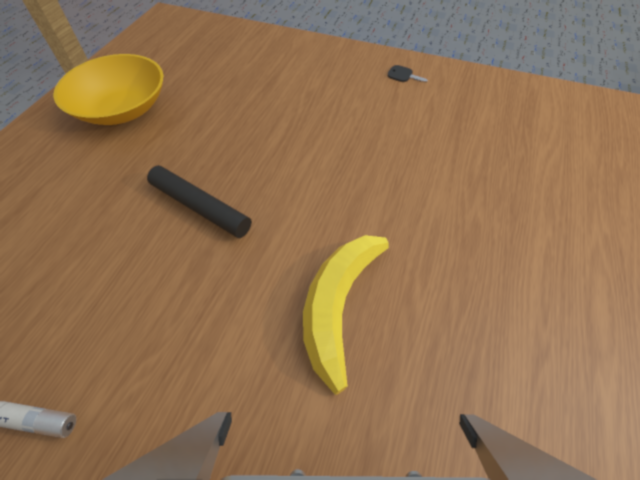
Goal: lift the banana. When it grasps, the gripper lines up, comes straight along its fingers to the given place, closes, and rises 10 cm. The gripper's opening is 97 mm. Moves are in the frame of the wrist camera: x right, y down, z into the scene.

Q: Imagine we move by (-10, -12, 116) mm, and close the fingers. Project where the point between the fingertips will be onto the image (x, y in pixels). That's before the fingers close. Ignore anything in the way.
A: (321, 328)

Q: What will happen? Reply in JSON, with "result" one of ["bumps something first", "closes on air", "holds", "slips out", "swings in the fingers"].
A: {"result": "holds"}

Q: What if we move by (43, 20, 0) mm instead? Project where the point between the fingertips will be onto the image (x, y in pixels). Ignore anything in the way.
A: (445, 463)

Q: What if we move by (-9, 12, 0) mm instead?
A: (323, 445)

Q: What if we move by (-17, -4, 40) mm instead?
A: (308, 375)
